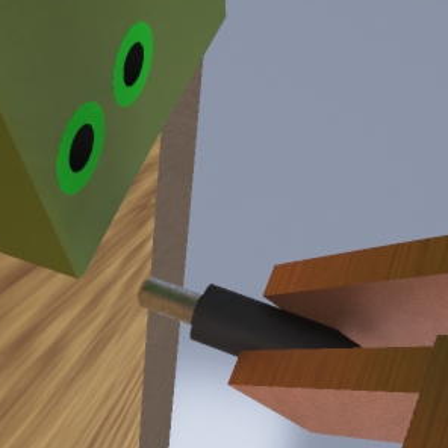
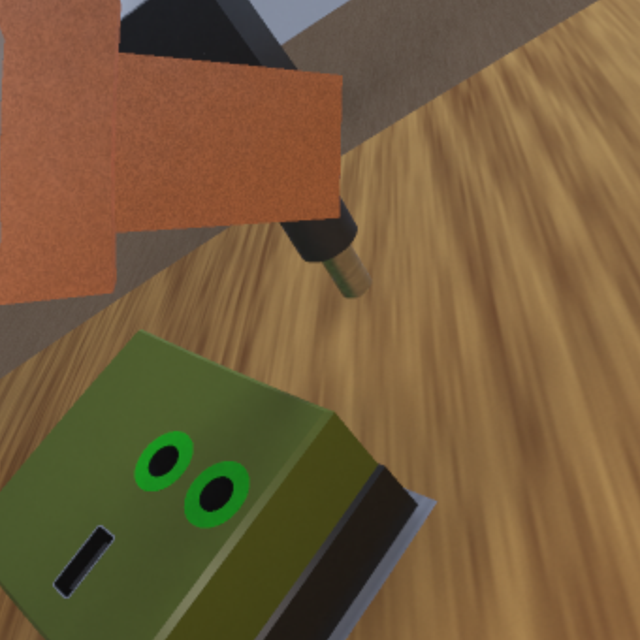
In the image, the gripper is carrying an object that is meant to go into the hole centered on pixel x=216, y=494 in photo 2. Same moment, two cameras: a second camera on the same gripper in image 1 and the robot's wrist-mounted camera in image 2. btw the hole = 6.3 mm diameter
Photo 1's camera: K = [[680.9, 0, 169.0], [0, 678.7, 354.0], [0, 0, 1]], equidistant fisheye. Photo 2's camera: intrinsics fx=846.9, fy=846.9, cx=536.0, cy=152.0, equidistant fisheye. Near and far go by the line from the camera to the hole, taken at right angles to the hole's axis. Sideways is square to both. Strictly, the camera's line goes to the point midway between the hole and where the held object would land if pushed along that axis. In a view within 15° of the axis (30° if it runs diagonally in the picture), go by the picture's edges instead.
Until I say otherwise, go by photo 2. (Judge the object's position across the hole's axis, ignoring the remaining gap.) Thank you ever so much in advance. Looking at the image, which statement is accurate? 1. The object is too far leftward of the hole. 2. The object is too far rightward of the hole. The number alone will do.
2
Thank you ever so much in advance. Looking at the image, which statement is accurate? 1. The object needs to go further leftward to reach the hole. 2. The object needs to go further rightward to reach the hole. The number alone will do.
1
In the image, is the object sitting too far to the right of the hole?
Yes
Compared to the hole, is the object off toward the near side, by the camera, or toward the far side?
Toward the far side, 14.2 mm.
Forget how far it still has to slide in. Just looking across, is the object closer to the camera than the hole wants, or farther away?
farther away
